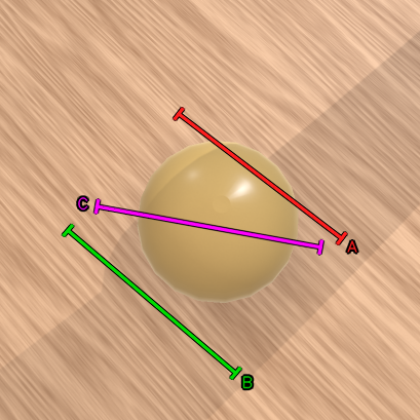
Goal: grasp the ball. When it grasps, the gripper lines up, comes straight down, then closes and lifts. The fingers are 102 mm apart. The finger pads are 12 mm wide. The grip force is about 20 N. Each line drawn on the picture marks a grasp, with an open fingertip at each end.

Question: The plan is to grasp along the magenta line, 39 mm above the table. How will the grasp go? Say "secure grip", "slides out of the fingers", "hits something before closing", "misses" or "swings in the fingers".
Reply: secure grip
